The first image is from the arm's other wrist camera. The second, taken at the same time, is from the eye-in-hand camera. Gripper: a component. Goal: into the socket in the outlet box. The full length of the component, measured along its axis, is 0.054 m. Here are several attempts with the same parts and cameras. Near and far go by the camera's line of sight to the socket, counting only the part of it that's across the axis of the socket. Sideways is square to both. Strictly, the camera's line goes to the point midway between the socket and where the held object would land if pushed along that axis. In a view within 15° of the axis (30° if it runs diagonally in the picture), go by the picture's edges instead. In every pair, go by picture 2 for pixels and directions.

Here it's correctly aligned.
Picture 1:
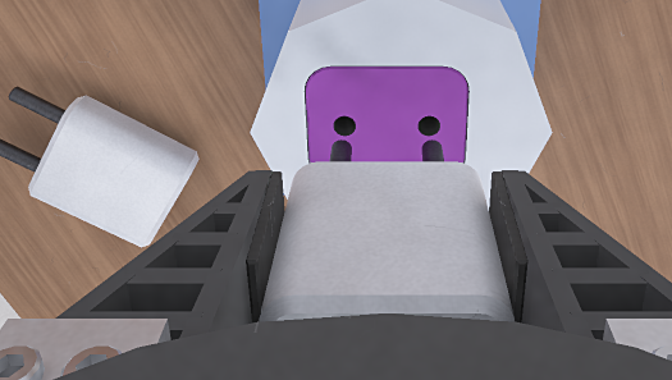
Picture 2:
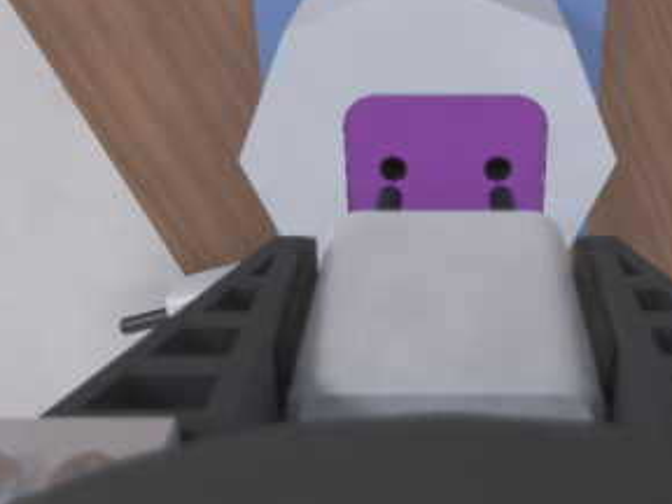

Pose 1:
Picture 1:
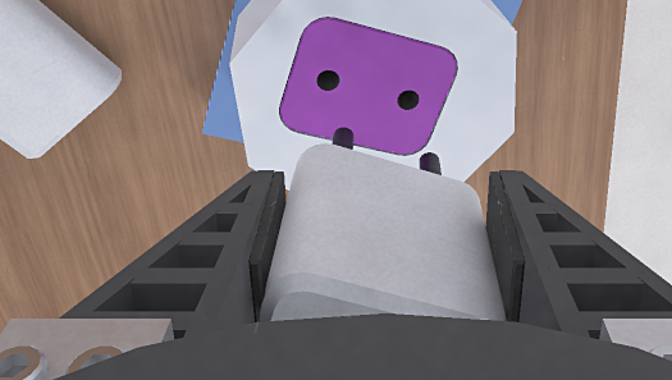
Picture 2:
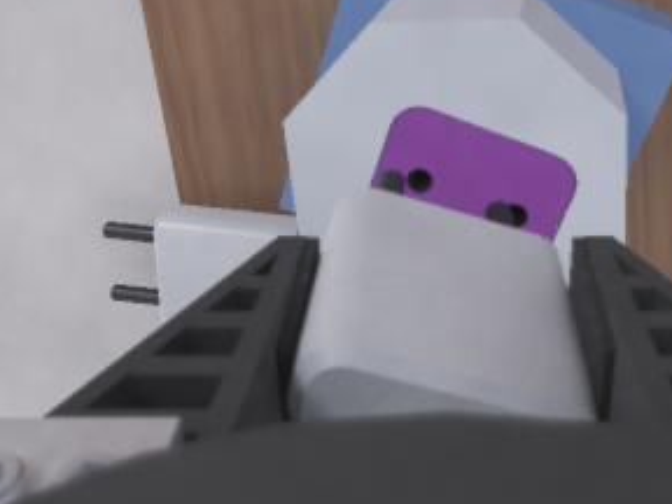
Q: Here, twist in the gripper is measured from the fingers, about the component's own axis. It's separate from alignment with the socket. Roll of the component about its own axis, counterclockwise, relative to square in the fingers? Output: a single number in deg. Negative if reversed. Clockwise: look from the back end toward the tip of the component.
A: -18

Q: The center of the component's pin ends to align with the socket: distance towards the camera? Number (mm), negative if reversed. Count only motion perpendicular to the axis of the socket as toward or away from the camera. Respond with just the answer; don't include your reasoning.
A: -6.3

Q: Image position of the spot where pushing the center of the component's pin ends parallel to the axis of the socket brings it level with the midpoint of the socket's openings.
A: (455, 163)

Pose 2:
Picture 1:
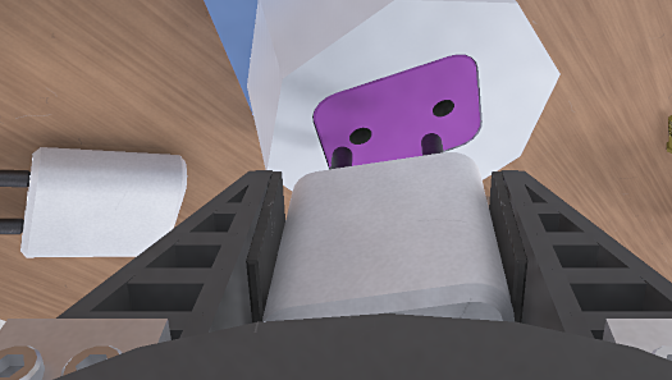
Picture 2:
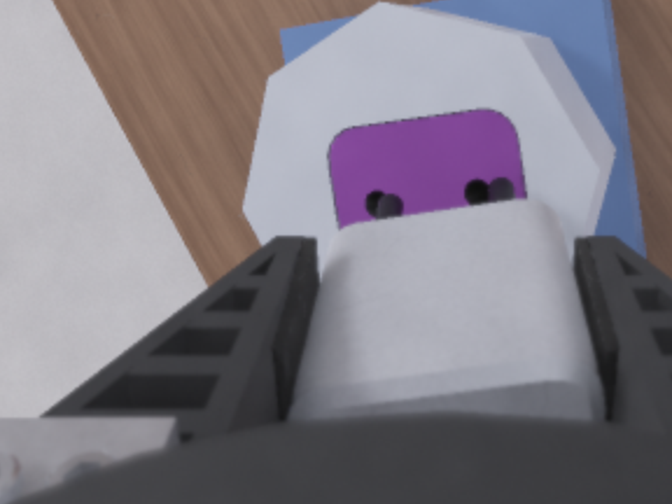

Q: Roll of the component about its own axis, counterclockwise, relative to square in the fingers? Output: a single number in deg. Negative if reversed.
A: 10

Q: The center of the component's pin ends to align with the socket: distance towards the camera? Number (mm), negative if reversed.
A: -5.1

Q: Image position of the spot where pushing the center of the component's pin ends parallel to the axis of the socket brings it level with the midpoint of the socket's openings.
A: (453, 190)

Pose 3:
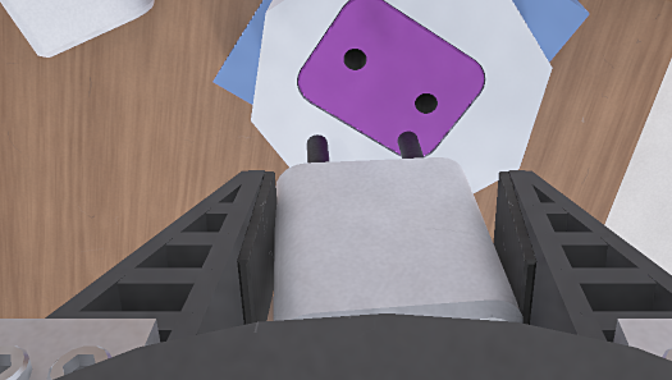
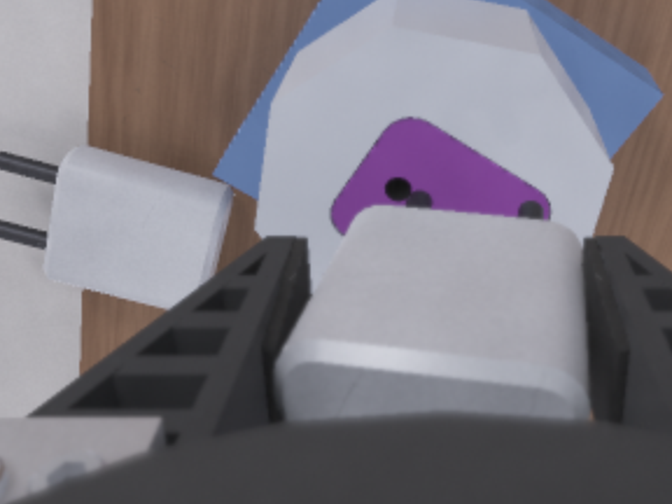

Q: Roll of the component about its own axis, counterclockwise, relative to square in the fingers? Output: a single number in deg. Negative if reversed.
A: -2

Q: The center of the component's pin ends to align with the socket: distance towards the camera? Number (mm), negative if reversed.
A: -8.2

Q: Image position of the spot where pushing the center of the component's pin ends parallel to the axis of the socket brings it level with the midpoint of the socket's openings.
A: (473, 174)
